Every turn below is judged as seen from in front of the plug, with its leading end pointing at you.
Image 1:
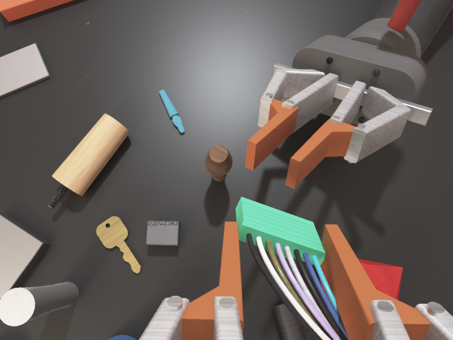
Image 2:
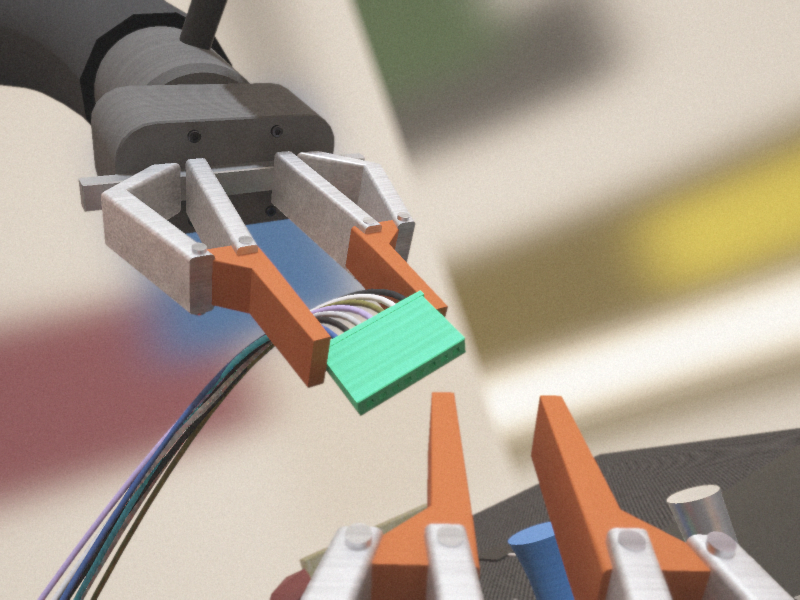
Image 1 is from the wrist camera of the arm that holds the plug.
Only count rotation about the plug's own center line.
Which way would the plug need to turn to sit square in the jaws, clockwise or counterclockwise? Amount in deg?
clockwise, 20 degrees

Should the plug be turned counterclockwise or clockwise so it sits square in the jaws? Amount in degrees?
clockwise, 20 degrees
